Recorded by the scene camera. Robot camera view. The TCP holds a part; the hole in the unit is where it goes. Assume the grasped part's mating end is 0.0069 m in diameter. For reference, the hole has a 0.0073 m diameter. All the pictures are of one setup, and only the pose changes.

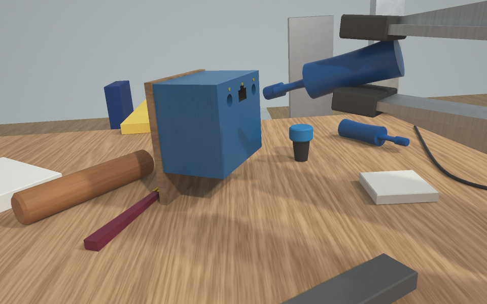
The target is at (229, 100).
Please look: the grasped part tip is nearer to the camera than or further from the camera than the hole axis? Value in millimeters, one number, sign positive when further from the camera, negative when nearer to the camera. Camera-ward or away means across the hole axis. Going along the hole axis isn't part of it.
-11.1
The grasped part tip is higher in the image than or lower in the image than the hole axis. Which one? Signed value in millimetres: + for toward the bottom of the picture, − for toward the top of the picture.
-4.0
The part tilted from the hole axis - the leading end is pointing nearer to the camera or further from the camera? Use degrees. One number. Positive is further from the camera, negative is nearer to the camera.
+9

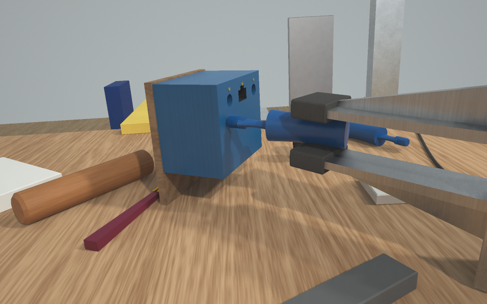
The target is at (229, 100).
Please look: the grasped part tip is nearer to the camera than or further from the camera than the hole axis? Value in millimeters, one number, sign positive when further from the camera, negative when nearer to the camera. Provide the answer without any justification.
-1.7
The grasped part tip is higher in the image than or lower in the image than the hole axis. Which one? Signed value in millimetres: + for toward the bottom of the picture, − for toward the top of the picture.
+11.9
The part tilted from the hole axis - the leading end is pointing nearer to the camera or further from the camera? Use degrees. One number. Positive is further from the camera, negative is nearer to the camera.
-1

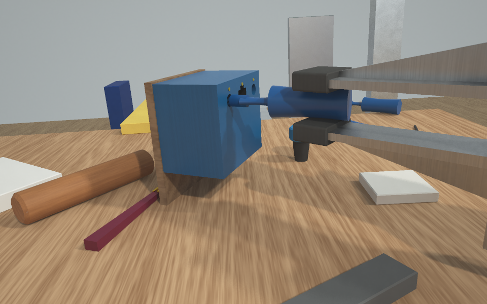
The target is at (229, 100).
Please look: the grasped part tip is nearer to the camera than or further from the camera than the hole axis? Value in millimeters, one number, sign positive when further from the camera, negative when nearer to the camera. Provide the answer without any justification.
0.0
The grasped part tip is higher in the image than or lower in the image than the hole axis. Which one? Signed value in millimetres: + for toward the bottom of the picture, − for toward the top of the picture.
0.0
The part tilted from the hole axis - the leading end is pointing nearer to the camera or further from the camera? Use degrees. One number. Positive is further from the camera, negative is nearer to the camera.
0

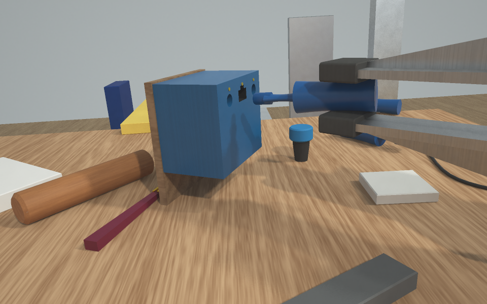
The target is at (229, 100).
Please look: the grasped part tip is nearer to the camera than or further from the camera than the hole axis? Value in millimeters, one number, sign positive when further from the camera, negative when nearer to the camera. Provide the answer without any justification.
+5.6
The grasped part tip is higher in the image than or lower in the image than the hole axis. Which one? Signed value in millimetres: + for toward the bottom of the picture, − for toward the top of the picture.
-1.3
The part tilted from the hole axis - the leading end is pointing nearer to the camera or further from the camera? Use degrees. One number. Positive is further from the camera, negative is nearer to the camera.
+1

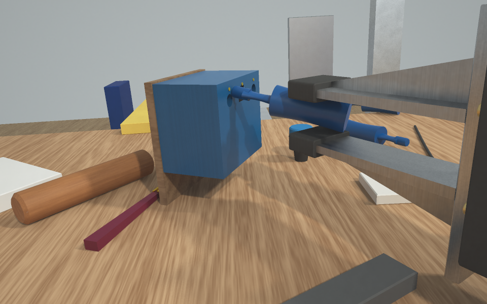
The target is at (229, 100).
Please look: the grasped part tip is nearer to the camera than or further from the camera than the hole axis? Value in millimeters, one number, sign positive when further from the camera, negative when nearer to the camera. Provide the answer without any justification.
+3.8
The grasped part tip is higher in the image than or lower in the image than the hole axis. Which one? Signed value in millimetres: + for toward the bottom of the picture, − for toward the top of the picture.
-5.2
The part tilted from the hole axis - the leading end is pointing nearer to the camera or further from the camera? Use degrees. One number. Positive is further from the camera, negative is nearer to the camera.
-2

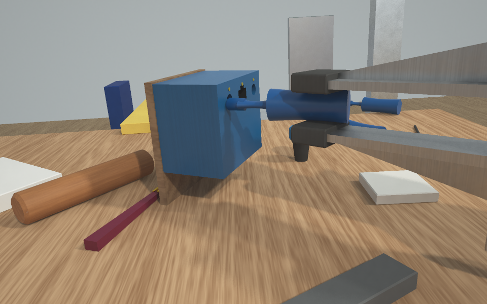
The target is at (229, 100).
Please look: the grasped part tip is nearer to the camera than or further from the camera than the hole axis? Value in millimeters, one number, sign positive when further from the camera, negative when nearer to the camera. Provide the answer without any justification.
-3.1
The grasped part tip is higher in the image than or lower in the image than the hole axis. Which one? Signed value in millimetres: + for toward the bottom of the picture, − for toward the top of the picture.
+2.1
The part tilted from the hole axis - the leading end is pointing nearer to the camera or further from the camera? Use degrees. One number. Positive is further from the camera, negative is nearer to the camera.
-2

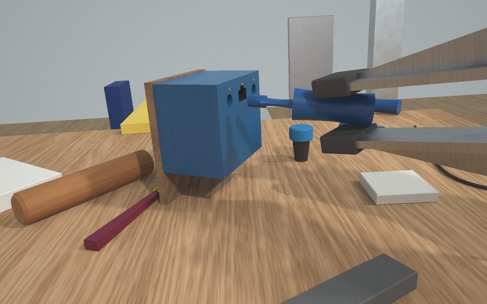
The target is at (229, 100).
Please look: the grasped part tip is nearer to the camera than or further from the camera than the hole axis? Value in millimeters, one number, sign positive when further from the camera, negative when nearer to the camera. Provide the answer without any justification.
-2.1
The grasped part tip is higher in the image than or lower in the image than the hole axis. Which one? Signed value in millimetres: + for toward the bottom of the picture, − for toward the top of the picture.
-0.3
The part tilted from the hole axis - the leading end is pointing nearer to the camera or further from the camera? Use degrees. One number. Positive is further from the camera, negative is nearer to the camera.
-11

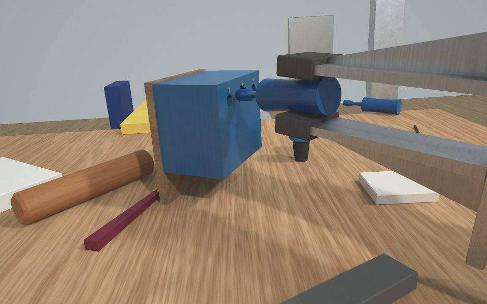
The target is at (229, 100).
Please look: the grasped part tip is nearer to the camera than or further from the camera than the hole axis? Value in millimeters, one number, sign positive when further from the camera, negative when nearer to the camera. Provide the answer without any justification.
+5.5
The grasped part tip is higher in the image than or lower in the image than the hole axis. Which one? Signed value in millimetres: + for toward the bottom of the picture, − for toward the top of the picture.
-3.4
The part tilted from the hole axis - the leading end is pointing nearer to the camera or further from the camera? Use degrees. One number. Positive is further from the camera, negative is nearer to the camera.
+29
